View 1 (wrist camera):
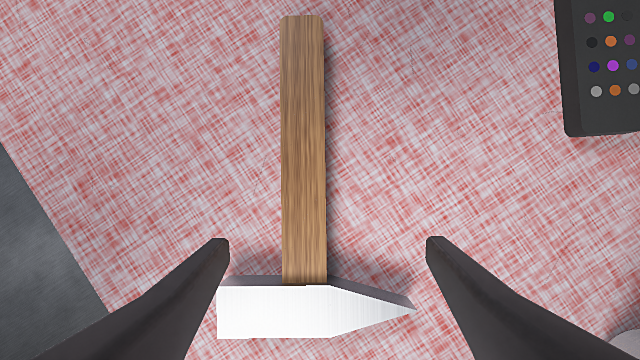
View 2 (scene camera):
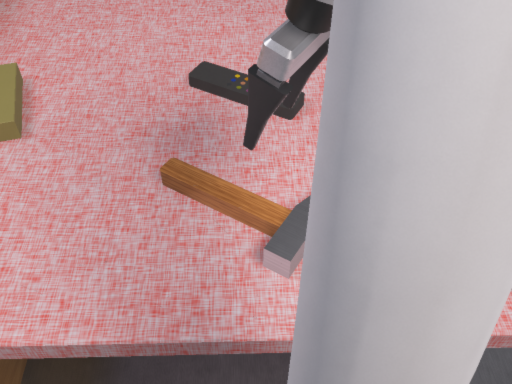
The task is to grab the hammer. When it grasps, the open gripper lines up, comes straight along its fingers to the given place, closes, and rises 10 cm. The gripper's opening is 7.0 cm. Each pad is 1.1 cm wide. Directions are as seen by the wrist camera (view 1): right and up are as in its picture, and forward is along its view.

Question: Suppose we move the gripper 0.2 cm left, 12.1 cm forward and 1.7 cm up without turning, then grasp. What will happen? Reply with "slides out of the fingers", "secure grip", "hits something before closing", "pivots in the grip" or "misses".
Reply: pivots in the grip

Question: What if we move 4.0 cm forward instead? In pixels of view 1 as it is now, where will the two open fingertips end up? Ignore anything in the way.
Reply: (249, 234) and (401, 233)

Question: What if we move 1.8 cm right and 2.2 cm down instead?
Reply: (278, 311) and (474, 309)

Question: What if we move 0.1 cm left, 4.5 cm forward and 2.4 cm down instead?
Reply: (248, 283) and (396, 282)

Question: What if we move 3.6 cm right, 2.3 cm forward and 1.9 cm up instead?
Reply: (327, 195) and (496, 193)

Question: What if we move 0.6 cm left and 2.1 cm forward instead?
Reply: (226, 241) and (395, 239)

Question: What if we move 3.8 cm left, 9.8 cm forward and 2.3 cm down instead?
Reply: (205, 259) and (319, 258)

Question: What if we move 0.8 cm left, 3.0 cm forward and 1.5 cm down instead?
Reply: (226, 272) and (387, 271)
